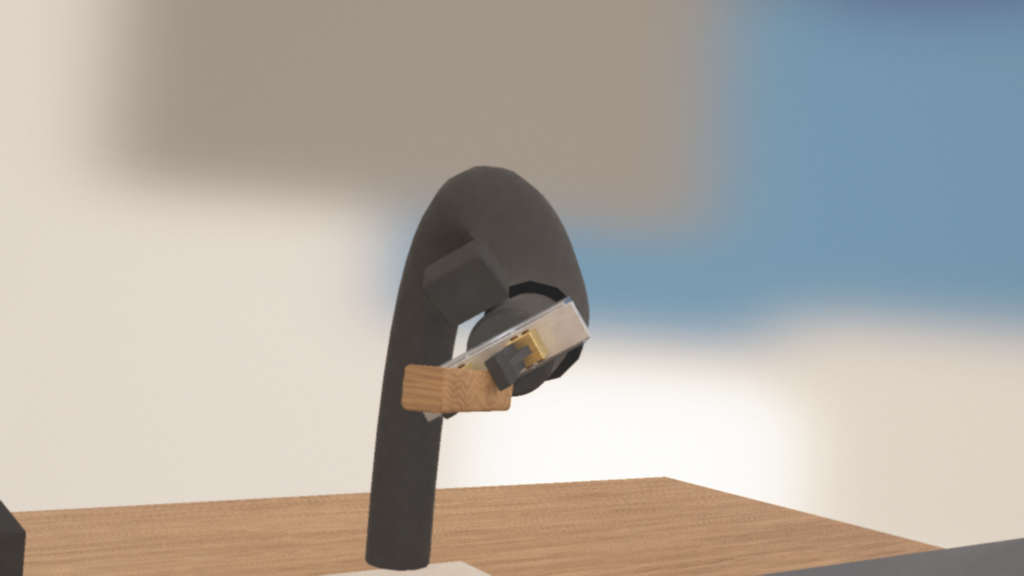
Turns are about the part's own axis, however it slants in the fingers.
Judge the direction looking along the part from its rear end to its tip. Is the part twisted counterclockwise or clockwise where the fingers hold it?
Counterclockwise
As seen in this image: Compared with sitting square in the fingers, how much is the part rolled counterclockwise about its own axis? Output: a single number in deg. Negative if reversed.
-32
